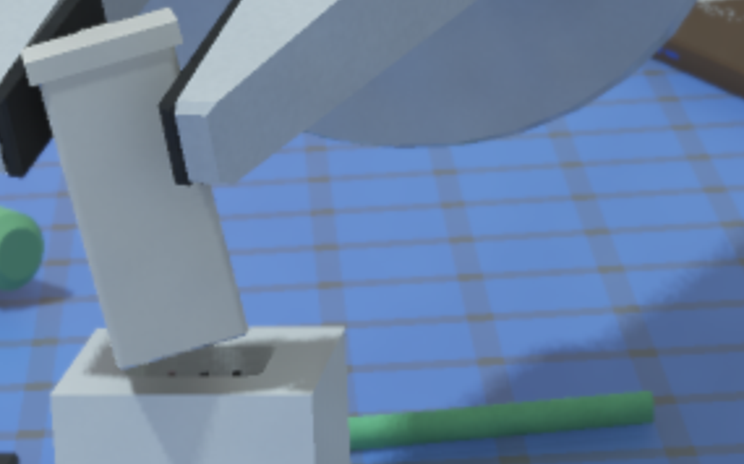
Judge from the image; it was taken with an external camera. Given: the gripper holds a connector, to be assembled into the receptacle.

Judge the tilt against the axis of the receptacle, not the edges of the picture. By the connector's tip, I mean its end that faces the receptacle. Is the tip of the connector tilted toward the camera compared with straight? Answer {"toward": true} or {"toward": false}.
{"toward": true}
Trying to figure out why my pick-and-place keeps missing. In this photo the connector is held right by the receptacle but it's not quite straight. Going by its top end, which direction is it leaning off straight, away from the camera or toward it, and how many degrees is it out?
Away from the camera, 3°
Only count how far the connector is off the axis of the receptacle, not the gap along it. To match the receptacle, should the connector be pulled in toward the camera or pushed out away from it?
Pushed out
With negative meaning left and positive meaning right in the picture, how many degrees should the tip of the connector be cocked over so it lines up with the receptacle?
-11°
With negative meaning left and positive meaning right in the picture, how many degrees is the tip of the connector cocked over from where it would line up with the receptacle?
11°
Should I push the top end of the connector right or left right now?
Right
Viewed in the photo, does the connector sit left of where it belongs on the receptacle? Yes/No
Yes
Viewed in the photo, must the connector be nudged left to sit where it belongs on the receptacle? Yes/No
No
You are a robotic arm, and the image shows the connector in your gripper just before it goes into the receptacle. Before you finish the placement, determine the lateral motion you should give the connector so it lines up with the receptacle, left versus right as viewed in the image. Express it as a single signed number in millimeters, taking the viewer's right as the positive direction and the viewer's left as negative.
+2 mm
